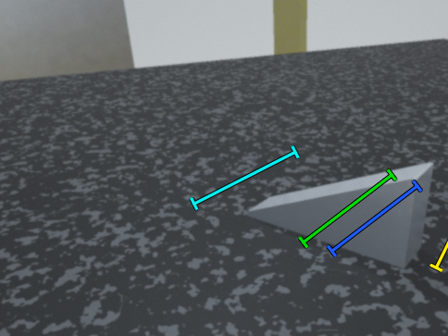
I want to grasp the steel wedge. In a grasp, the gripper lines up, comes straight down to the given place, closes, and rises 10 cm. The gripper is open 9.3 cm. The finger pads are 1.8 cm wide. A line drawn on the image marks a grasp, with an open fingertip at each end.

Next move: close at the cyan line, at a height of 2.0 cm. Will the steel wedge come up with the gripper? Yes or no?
No
